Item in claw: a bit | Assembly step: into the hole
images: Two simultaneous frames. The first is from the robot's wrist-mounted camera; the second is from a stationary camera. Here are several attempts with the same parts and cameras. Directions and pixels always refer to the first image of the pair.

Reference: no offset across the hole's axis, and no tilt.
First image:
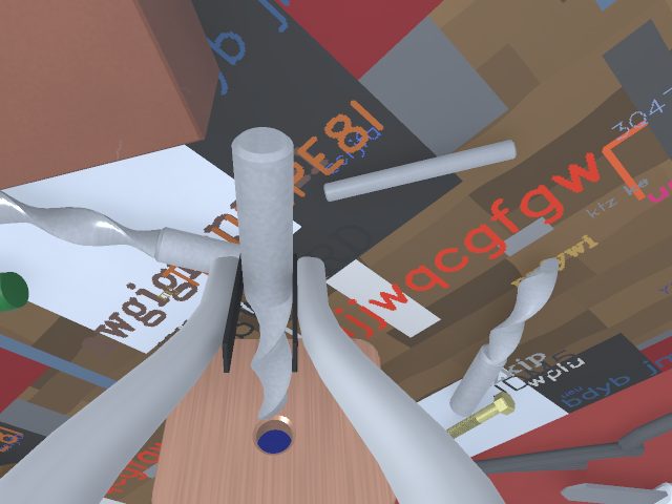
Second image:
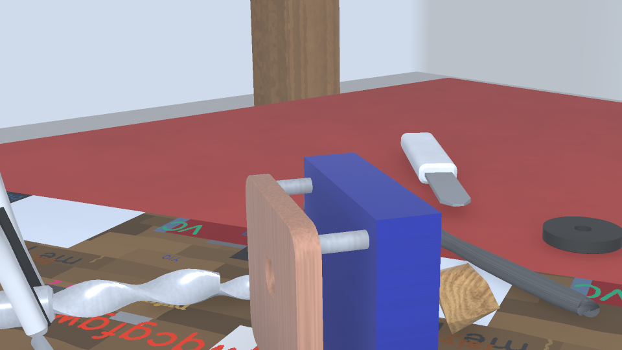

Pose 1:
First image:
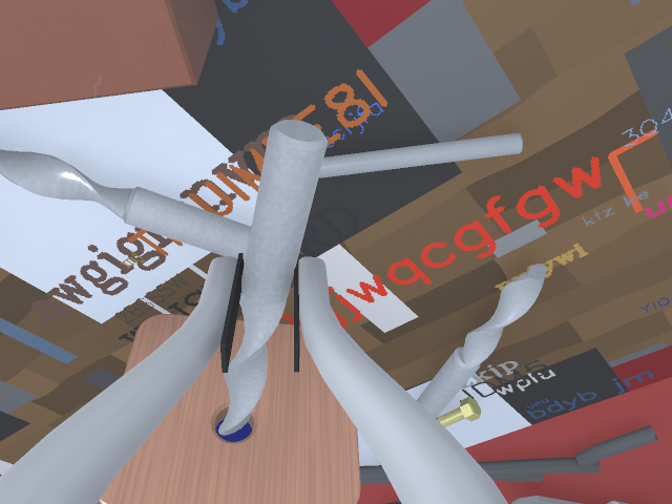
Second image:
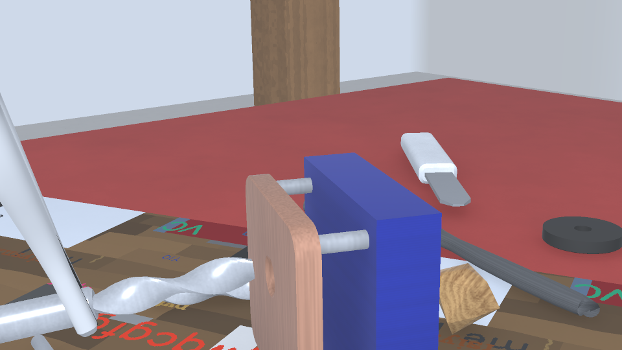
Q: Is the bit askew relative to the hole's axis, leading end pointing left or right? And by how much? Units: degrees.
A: Left, 4 degrees
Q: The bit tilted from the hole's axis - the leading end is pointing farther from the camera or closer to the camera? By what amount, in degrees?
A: Closer, 8 degrees
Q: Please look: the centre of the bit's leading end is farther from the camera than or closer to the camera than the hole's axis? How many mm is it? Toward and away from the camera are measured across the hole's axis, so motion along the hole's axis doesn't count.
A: Closer, 2.9 mm
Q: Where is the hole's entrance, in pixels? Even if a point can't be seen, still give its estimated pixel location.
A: [234, 421]
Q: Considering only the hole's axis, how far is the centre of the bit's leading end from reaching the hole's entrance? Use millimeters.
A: 4.9 mm

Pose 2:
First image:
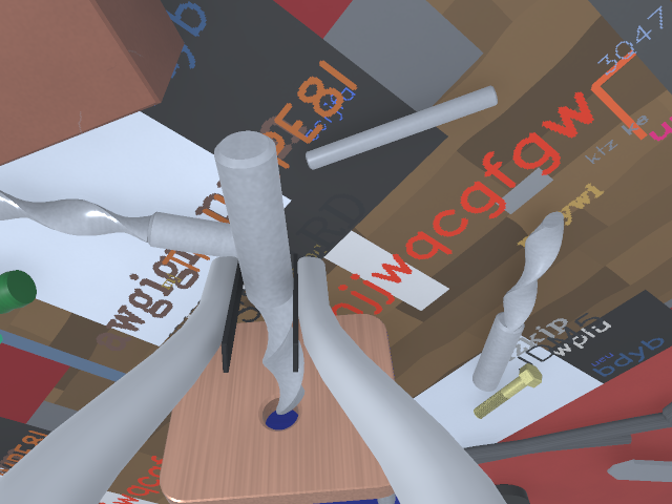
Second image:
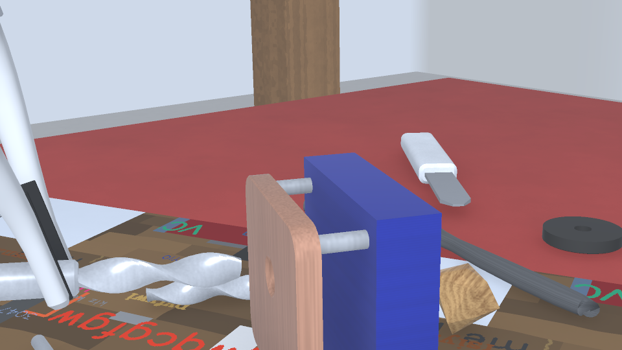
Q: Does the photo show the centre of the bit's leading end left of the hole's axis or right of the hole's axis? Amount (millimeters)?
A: Right, 3.4 mm
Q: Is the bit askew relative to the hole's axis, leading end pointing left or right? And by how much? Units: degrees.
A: Left, 1 degree
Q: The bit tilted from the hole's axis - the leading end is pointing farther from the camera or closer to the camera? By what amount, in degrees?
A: Farther, 3 degrees
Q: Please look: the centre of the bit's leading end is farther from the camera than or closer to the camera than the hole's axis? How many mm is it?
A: Closer, 2.9 mm
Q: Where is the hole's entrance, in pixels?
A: [280, 411]
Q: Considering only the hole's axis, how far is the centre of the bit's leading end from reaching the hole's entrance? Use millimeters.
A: 8.2 mm

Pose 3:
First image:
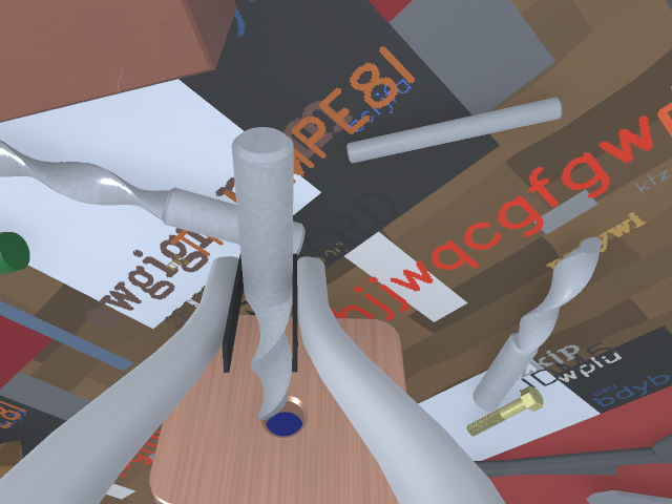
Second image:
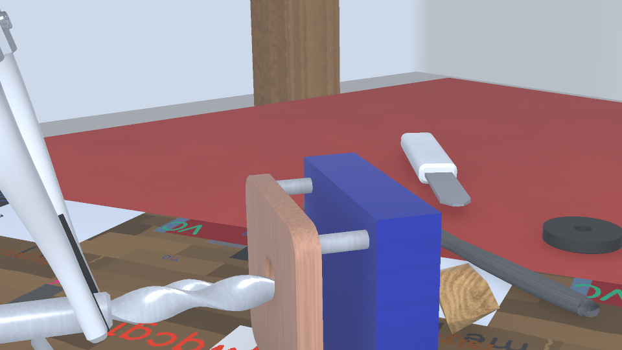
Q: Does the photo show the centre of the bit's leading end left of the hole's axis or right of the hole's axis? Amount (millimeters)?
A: Left, 2.9 mm
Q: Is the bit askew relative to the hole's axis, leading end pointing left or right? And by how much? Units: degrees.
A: 0 degrees
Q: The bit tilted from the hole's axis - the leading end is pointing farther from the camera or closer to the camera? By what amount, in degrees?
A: 0 degrees
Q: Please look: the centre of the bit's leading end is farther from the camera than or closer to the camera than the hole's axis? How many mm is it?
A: Farther, 2.9 mm
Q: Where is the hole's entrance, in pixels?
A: [284, 416]
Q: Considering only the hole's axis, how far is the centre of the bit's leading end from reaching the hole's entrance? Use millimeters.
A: 0.2 mm
